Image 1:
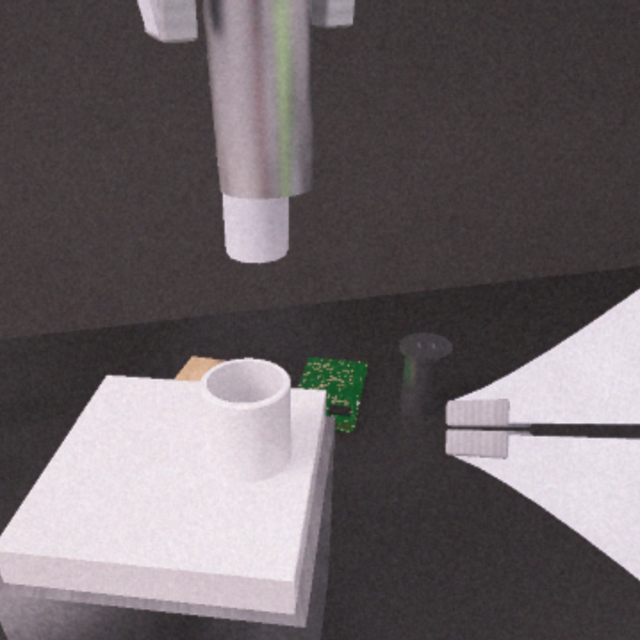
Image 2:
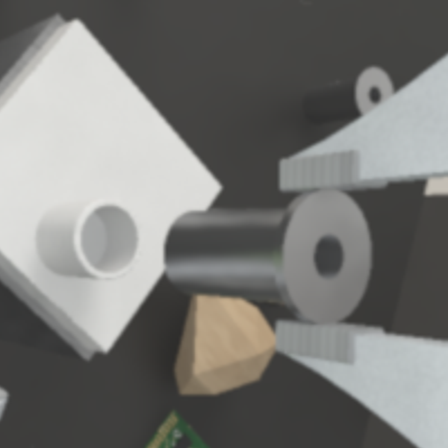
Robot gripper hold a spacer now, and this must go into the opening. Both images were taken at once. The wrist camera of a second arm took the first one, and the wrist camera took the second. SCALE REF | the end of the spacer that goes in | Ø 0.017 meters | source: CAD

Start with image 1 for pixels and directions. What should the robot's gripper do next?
Tilt the spacer's tail end 4° toward the camera, pivoting on its tip. Shift the spacer 6.1 mm left and 5.4 mm away from the camera. Then slide it straight in.
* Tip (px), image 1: [268, 186]
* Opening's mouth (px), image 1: [245, 381]
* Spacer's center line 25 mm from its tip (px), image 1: [258, 20]
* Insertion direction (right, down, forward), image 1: [0.01, 0.80, 0.60]
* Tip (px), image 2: [195, 252]
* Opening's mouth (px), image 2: [109, 239]
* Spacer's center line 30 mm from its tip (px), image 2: [315, 256]
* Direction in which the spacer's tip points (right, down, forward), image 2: [-0.57, -0.03, 0.82]
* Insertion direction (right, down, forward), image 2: [-0.50, -0.02, 0.86]
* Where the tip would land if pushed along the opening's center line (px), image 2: [83, 249]
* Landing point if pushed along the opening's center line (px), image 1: [273, 393]
